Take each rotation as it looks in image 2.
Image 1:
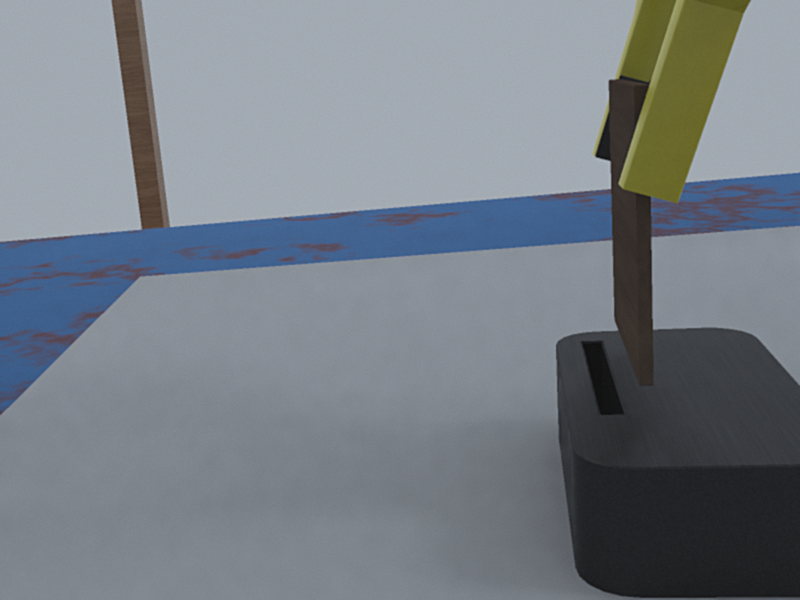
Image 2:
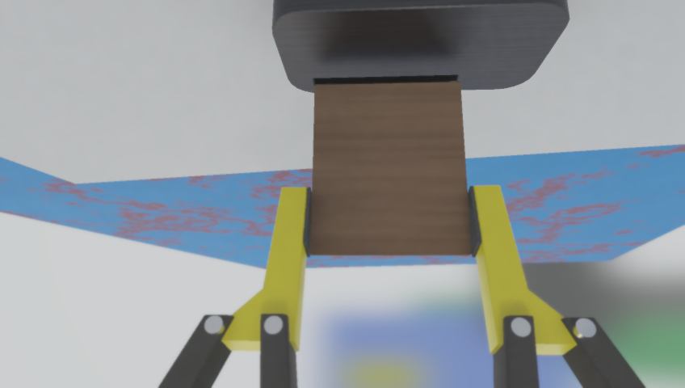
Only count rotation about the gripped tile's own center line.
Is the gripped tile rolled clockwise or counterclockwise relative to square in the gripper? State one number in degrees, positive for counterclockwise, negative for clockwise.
0

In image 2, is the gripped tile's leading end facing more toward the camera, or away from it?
away
